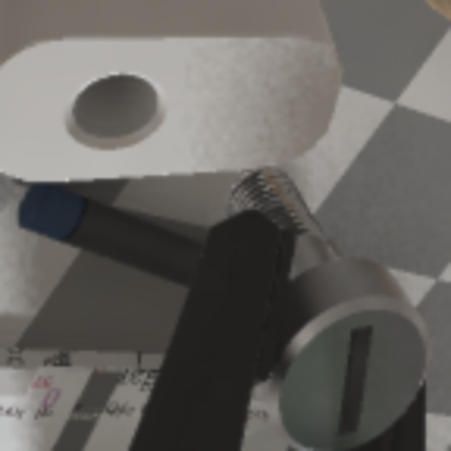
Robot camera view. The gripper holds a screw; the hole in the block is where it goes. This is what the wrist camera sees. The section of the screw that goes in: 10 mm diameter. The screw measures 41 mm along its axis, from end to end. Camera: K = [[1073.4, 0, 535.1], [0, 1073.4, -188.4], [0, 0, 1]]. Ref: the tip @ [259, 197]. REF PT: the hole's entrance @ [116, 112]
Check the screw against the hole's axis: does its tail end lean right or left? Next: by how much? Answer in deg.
7 deg right
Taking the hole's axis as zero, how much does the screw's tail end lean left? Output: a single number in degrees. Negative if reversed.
-7
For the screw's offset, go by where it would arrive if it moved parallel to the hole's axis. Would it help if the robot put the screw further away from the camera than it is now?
No
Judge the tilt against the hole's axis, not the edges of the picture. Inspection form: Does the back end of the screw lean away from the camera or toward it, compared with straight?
The back end leans 14° toward the camera.
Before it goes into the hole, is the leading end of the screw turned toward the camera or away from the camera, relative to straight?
away
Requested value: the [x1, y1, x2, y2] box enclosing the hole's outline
[72, 79, 159, 143]
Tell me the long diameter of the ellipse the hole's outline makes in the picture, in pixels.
88
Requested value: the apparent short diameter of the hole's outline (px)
62
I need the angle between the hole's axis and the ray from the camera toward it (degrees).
40
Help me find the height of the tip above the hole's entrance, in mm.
11.0
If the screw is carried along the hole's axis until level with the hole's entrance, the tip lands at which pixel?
[248, 144]
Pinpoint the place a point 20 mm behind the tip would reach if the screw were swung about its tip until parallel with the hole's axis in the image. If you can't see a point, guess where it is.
[284, 310]
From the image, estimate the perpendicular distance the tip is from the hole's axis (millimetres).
20.9
